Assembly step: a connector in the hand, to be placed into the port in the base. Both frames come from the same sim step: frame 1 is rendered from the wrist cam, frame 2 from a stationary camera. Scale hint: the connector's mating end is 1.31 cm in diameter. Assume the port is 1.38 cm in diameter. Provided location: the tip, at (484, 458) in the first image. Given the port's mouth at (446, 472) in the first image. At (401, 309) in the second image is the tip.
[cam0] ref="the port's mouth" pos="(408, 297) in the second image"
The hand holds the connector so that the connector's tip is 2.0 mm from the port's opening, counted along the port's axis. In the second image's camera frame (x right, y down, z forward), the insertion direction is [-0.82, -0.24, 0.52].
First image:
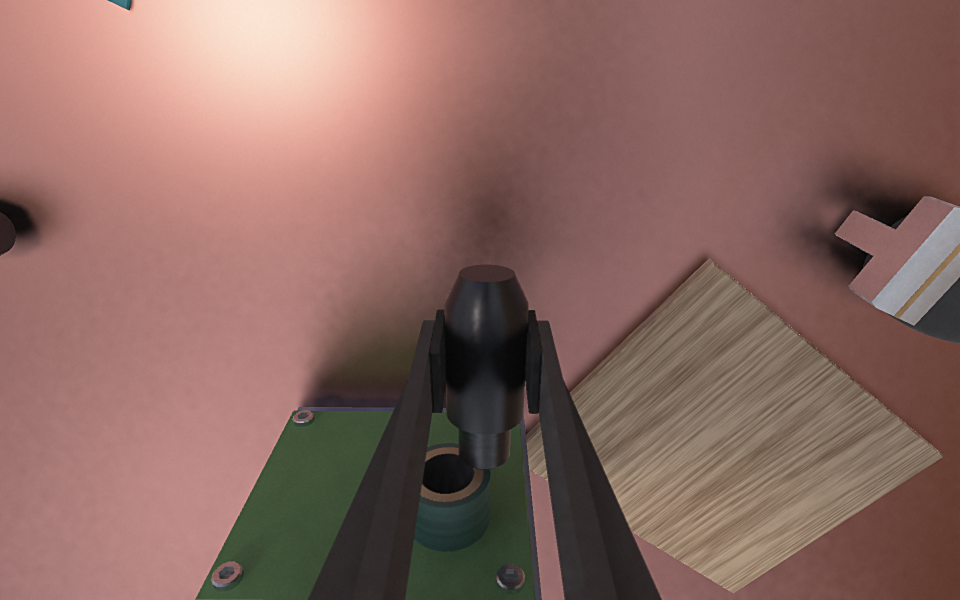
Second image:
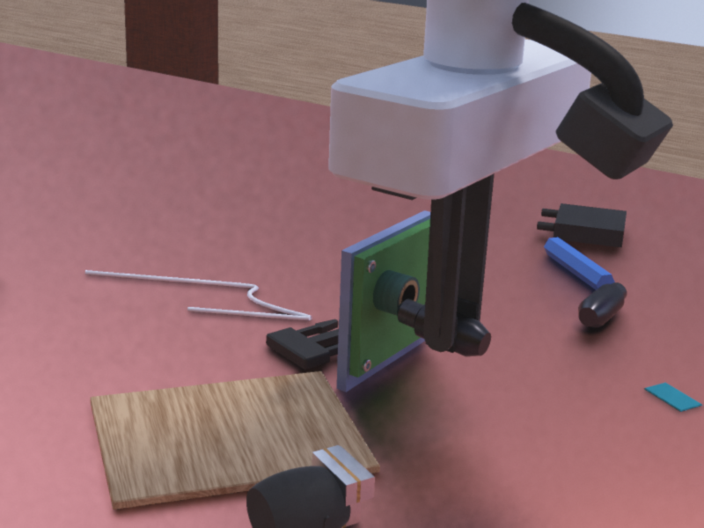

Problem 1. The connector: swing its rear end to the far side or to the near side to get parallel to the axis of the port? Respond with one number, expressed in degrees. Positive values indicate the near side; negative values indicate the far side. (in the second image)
2
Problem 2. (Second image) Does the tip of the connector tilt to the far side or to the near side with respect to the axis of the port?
Near side
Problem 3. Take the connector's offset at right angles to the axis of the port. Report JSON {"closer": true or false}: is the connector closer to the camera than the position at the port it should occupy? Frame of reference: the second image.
{"closer": true}
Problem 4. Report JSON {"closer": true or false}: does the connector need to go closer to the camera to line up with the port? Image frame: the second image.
{"closer": false}
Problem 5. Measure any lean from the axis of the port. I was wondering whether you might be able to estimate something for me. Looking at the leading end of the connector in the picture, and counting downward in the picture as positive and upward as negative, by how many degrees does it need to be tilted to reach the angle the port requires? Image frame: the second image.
+5°
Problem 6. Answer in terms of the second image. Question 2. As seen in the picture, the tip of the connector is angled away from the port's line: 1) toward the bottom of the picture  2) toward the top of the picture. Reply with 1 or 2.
2
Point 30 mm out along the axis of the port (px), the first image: (442, 373)
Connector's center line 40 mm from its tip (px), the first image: (486, 313)
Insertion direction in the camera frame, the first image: [0.00, 0.90, 0.44]
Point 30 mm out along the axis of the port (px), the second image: (458, 312)
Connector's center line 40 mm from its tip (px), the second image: (468, 337)
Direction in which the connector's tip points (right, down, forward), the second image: [-0.81, -0.33, 0.49]
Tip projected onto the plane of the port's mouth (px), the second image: (398, 308)
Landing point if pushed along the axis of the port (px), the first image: (484, 464)
